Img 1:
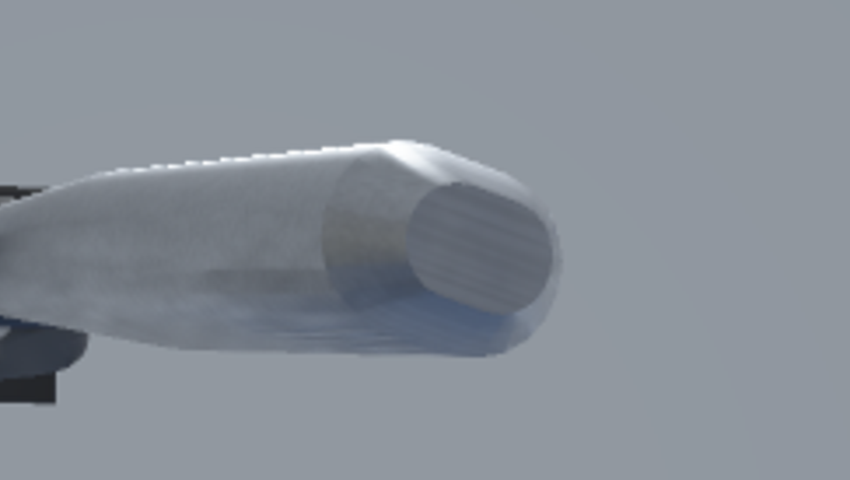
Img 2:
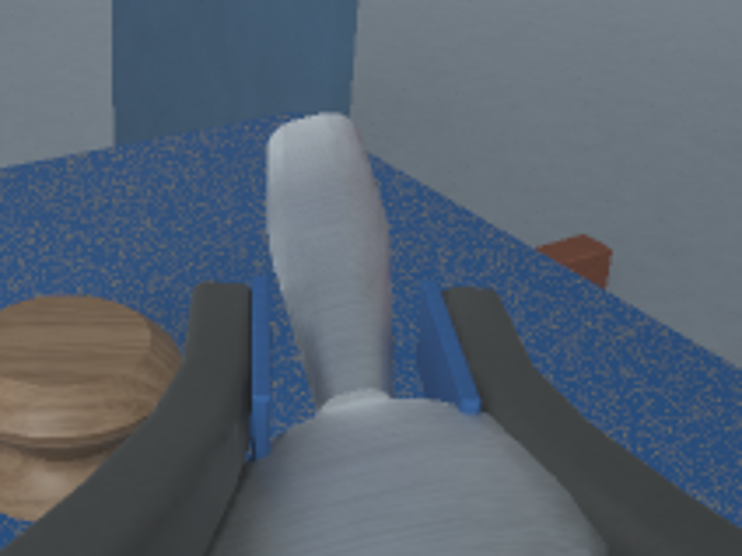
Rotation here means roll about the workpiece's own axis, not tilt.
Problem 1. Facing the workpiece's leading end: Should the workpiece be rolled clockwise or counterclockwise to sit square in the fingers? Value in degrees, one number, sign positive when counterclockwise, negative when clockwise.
15

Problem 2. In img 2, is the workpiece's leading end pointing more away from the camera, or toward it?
away

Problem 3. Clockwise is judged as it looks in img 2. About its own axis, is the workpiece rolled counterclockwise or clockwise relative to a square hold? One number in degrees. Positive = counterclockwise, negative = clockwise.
15

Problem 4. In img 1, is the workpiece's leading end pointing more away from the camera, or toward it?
toward

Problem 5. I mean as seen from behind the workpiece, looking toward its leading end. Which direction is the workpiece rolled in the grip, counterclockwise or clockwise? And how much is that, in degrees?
counterclockwise, 15°
